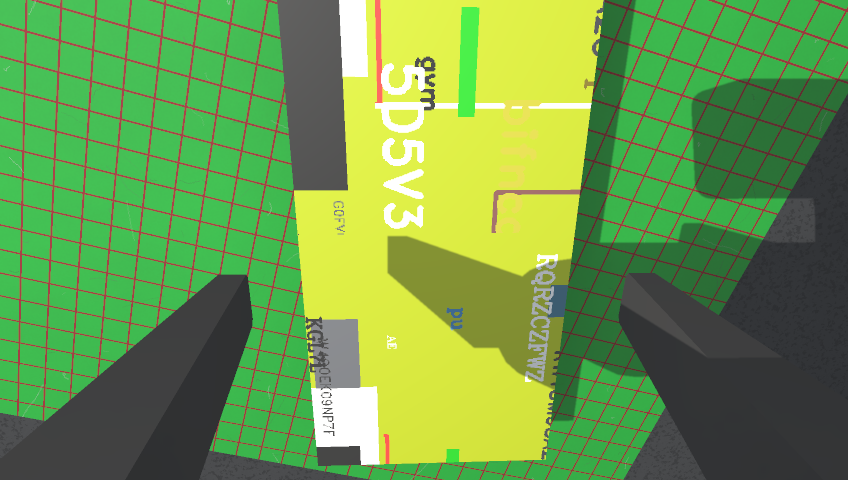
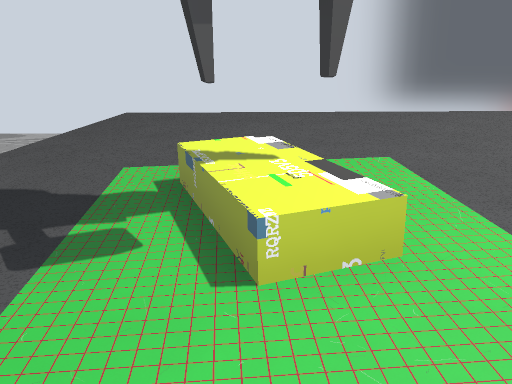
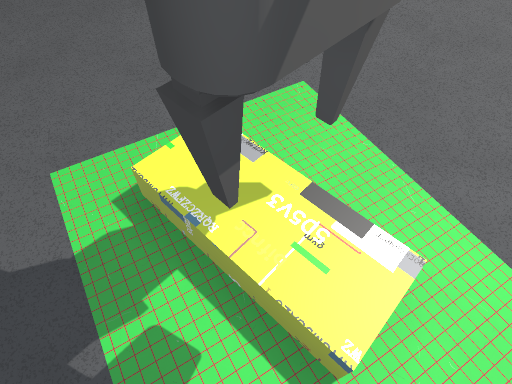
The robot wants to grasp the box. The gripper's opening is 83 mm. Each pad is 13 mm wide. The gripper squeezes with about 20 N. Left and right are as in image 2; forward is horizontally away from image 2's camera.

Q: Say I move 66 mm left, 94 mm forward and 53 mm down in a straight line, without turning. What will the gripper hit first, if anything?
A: Nothing
